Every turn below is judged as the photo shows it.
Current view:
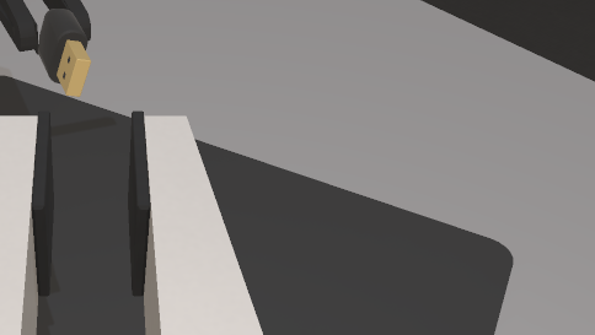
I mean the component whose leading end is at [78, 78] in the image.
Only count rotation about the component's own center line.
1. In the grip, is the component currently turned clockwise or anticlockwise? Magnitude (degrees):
clockwise, 17 deg
